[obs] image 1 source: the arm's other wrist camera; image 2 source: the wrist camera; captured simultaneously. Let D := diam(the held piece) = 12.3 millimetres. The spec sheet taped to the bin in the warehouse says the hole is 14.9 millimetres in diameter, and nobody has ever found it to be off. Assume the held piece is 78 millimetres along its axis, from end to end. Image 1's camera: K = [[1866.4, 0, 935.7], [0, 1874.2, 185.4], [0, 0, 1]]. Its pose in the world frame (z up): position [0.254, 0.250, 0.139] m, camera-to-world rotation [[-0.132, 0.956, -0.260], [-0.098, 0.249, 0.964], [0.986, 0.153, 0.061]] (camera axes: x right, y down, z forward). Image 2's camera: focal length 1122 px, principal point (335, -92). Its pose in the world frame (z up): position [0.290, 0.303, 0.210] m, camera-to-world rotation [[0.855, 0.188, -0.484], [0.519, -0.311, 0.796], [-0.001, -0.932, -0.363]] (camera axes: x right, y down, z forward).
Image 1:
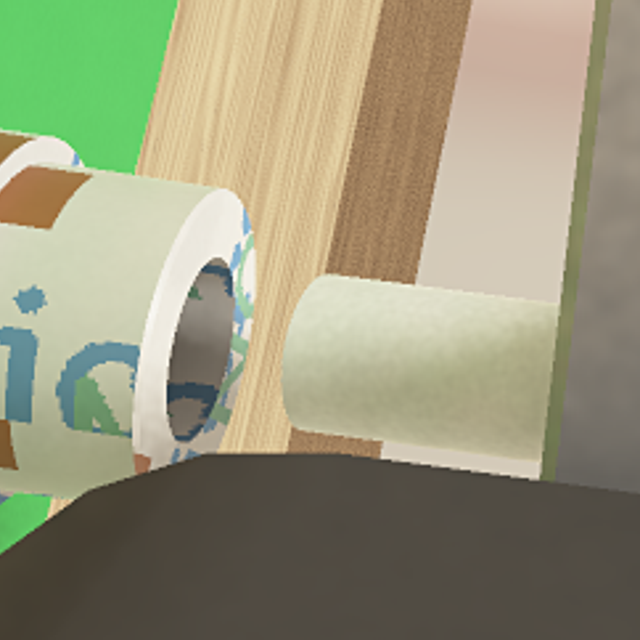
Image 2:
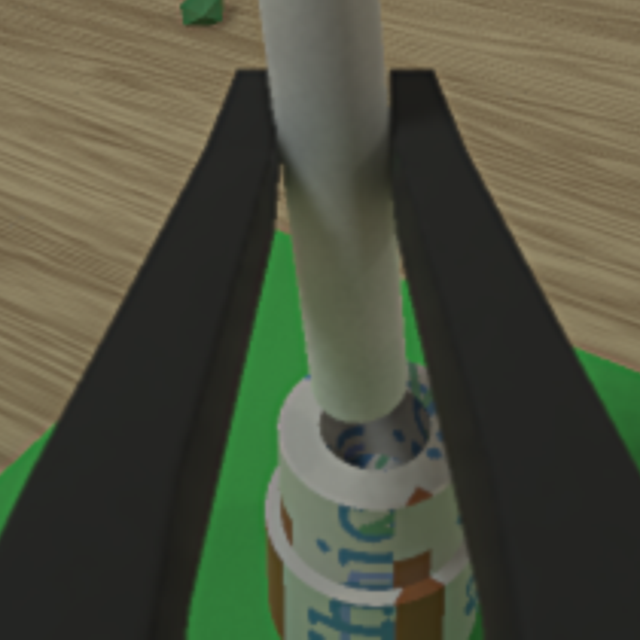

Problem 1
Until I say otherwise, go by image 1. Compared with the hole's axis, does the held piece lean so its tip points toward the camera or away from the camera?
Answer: Away
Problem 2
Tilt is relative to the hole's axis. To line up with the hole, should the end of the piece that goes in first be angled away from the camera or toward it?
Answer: toward
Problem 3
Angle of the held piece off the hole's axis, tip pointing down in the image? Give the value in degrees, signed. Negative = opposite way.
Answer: 1
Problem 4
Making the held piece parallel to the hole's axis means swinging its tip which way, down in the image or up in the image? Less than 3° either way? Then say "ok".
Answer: ok
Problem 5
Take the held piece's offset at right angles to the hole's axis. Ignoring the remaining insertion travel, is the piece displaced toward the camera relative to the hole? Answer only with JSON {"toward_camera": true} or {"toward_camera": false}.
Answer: {"toward_camera": true}
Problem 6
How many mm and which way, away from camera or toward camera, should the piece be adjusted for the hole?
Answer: 2.8 mm away from the camera.
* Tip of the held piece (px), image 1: (317, 352)
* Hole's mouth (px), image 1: (202, 350)
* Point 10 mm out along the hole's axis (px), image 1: (328, 368)
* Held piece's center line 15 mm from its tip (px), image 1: (500, 376)
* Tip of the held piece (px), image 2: (359, 379)
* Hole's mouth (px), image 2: (375, 424)
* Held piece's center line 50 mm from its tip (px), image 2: (326, 69)
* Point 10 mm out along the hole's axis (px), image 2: (376, 365)
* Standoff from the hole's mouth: 9.6 mm
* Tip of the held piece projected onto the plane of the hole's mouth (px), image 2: (358, 436)
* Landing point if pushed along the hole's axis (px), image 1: (193, 334)
